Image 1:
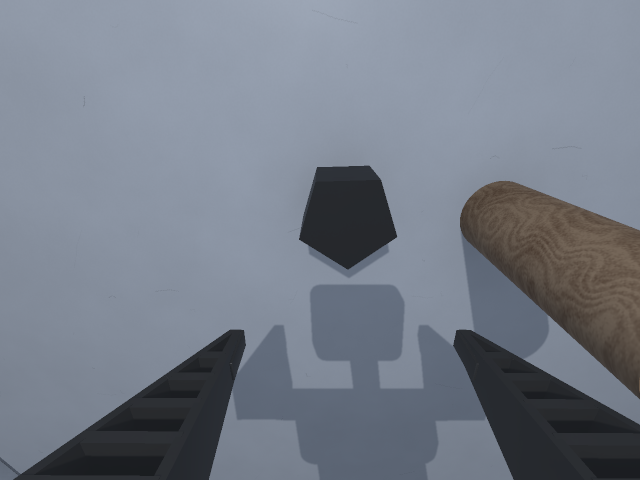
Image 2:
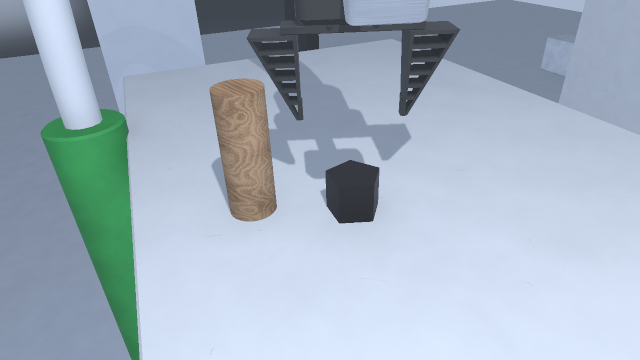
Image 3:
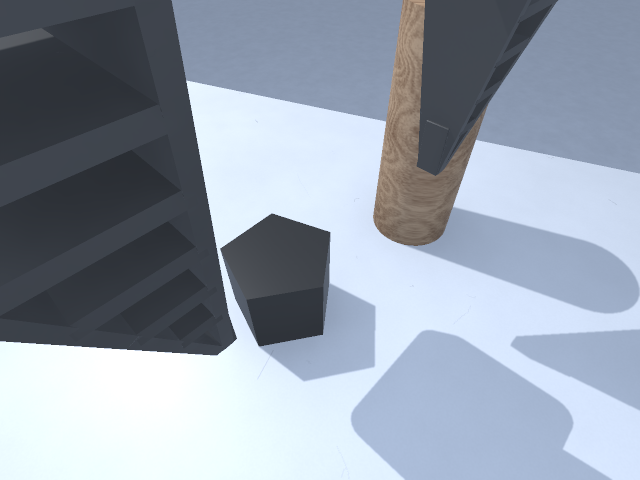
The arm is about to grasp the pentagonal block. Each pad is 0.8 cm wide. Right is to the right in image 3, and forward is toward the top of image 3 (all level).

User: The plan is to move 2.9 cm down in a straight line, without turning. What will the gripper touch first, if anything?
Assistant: The cylinder
